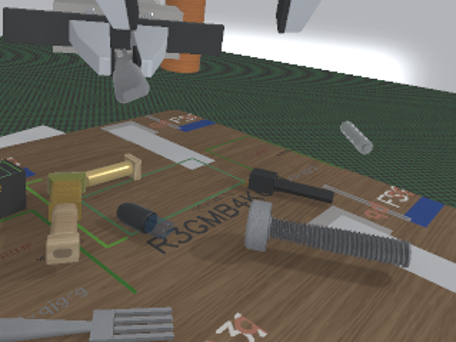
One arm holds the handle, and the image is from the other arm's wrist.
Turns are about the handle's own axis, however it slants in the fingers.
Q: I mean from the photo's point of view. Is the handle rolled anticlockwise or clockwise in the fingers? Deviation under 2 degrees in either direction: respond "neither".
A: anticlockwise

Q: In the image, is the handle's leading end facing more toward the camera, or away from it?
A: toward

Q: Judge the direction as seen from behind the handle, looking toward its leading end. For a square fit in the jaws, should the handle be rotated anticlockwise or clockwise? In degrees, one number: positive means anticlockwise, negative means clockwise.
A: +25
